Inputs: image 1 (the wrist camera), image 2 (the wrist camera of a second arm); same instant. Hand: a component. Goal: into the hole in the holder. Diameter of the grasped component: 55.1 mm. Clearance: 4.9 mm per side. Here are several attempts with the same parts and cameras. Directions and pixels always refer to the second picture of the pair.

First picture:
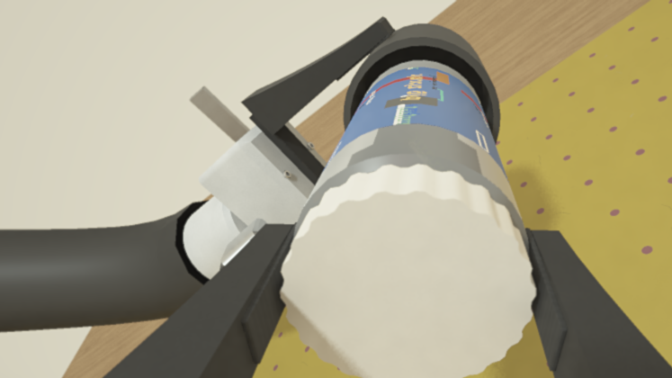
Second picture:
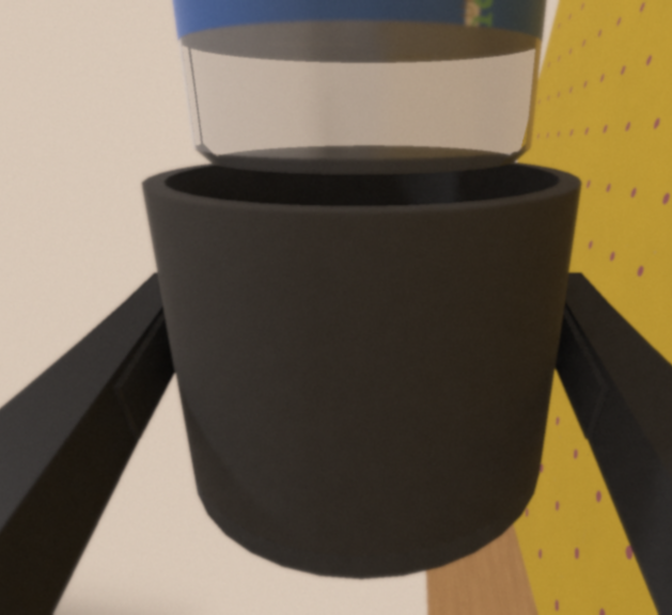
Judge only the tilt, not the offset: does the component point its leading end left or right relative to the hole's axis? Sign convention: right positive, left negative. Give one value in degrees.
0
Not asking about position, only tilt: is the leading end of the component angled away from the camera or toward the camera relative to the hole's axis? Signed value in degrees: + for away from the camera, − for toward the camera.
0
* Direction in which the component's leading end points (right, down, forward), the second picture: [0.00, 0.93, 0.37]
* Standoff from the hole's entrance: 0.3 cm

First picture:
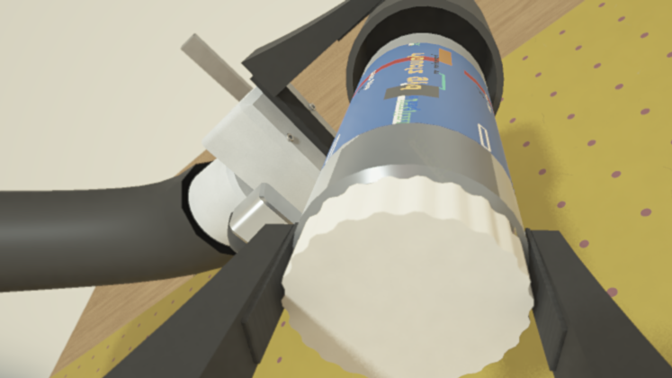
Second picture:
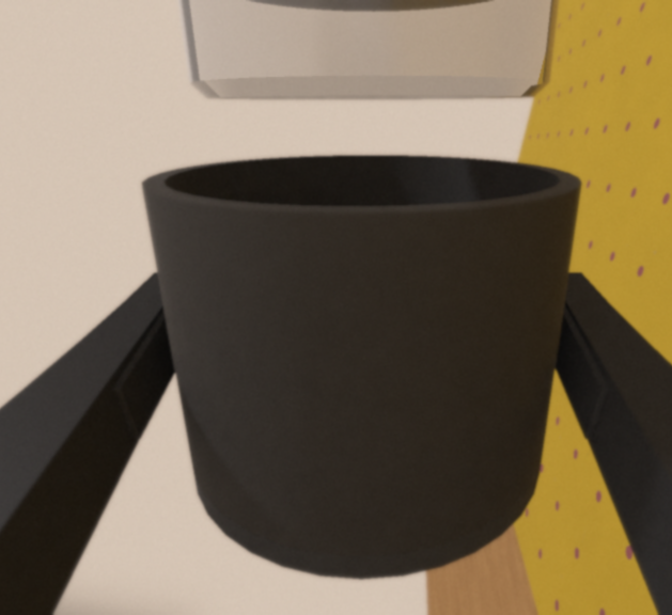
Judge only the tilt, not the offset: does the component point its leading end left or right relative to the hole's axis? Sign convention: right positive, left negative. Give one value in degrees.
0
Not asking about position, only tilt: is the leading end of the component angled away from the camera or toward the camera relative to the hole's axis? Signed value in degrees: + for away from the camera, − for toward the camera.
0
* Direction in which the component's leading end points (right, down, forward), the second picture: [0.00, 0.93, 0.38]
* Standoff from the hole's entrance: 1.2 cm

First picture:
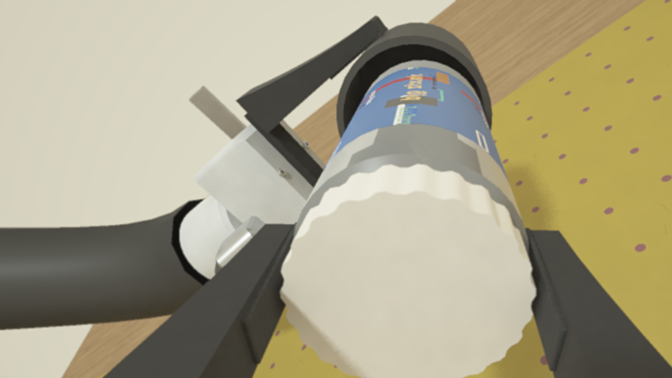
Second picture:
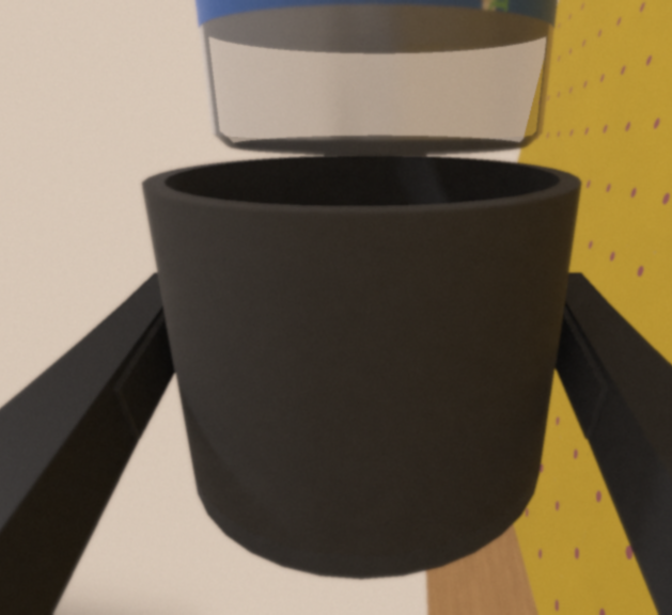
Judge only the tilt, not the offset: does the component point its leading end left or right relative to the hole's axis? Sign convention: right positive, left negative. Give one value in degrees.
0
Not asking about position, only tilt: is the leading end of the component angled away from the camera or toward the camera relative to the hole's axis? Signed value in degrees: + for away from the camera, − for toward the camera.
0
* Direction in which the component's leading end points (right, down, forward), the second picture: [0.00, 0.93, 0.37]
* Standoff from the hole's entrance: 0.5 cm
